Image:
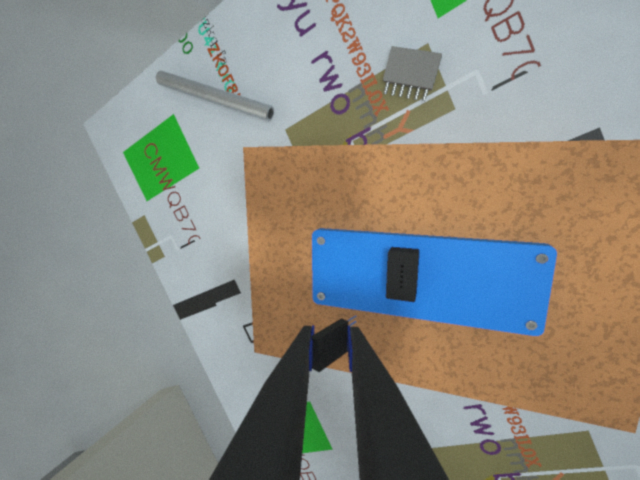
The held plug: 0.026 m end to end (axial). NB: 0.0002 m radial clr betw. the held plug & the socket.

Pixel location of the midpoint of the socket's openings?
[401, 276]
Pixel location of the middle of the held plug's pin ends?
[355, 327]
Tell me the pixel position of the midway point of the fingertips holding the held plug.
[330, 334]
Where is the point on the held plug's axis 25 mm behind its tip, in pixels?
[316, 353]
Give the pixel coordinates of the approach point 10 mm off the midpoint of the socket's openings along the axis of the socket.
[399, 283]
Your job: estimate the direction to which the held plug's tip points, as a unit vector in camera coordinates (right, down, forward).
[0.66, -0.20, 0.72]
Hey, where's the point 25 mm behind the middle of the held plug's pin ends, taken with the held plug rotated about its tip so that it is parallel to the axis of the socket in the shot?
[338, 360]
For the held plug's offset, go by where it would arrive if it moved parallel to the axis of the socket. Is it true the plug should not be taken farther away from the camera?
Yes
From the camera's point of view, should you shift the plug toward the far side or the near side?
The near side
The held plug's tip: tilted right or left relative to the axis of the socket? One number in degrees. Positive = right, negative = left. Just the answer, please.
19.9
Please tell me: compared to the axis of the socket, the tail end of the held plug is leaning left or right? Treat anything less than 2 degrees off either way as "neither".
left
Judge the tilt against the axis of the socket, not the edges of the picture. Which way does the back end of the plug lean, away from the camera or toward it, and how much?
Away from the camera, 8.7 degrees.
